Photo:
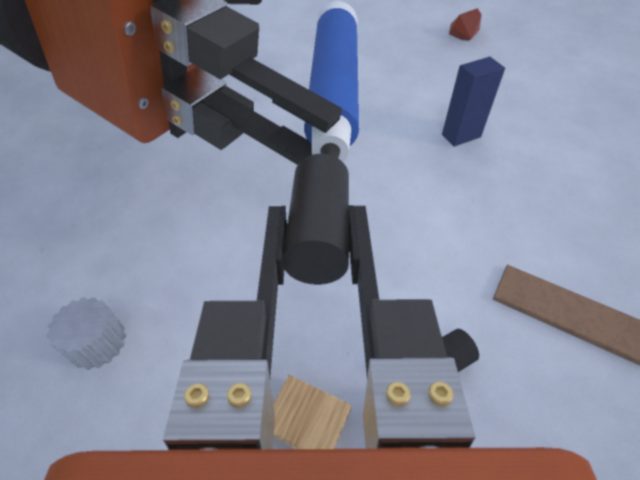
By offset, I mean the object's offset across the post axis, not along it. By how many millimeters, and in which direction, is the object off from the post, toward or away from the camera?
1.3 mm toward the camera
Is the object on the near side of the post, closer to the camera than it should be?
Yes
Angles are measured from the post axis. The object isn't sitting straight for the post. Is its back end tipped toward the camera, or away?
Toward
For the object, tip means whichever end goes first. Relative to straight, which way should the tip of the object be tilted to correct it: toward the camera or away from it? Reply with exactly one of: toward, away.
toward
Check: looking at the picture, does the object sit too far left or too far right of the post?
Too far left
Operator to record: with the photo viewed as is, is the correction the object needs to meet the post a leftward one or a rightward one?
Rightward
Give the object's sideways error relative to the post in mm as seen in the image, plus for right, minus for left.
-2.6 mm
